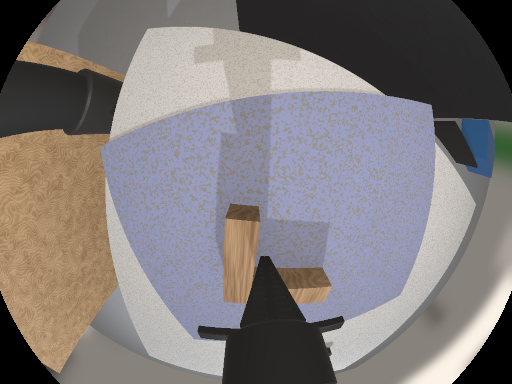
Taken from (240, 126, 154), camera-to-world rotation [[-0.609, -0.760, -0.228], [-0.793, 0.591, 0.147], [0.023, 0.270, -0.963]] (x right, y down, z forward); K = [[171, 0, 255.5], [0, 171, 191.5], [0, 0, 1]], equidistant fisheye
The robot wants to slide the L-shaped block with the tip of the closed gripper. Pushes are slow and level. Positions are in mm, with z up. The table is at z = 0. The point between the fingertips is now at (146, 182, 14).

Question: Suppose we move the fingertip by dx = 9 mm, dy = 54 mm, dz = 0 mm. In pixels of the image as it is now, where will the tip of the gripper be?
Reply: (219, 275)

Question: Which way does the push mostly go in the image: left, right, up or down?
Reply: left

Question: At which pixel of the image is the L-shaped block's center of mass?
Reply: (264, 273)

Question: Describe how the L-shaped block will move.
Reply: It slides, and turns counterclockwise by about 30° (seen from above).

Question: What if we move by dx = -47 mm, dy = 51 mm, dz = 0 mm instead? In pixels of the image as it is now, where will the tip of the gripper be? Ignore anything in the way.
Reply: (253, 299)

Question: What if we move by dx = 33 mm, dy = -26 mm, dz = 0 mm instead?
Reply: (266, 221)

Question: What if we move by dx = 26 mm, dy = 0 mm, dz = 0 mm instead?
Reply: (248, 241)
